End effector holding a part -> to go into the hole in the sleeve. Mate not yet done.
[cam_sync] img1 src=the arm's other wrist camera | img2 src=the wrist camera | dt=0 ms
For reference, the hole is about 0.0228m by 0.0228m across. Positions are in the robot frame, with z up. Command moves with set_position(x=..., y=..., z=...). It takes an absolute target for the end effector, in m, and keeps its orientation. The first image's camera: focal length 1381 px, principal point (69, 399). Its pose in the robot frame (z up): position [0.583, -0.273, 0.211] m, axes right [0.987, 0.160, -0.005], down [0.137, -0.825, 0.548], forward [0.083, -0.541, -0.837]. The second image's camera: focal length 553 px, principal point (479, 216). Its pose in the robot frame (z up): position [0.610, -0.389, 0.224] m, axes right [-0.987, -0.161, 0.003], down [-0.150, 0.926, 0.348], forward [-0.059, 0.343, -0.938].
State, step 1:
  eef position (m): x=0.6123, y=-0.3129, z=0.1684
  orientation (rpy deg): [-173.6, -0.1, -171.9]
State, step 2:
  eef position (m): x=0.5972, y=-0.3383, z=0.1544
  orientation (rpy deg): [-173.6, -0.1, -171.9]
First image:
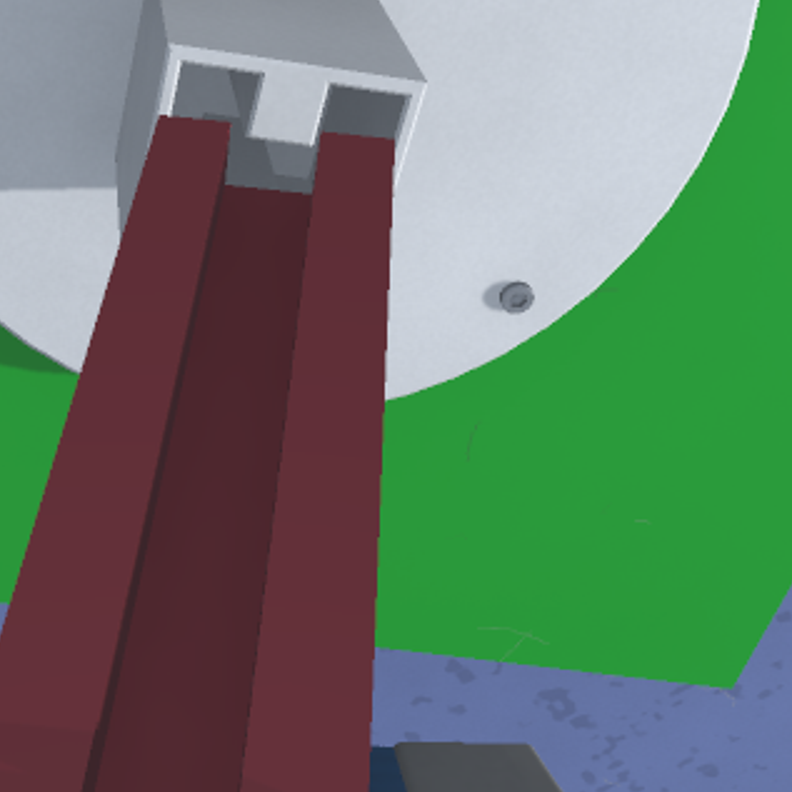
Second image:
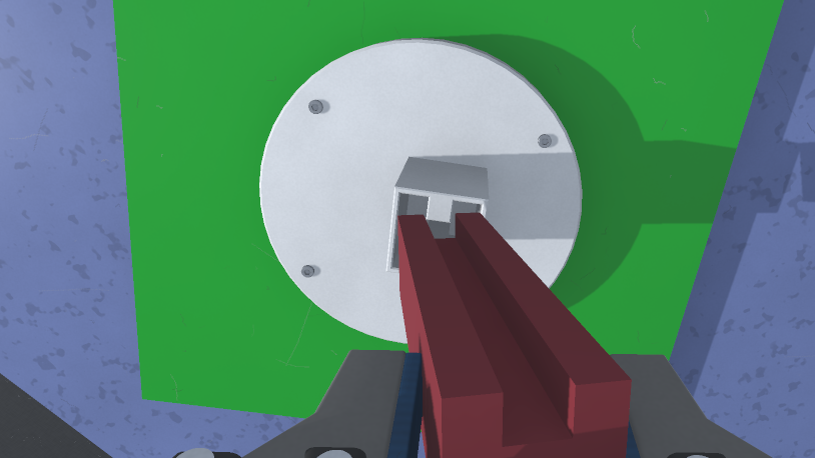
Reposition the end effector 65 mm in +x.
set_position(x=0.6622, y=-0.3383, z=0.1544)

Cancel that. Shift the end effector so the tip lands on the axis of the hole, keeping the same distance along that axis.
set_position(x=0.5989, y=-0.3385, z=0.1544)
